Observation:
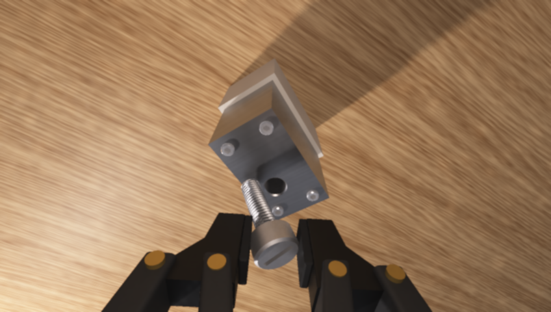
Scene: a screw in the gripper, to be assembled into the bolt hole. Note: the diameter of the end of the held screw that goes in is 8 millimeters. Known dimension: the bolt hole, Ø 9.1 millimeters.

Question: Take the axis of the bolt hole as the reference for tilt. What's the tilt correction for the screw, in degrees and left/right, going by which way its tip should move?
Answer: 20° right
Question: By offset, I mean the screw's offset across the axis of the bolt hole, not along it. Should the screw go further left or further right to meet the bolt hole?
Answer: right
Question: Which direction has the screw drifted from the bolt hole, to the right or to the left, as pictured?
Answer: It has drifted to the left.
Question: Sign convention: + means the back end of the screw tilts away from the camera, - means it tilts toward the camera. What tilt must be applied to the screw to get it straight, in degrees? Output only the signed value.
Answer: -2
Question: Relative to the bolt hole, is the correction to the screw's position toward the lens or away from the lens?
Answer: Away from the lens
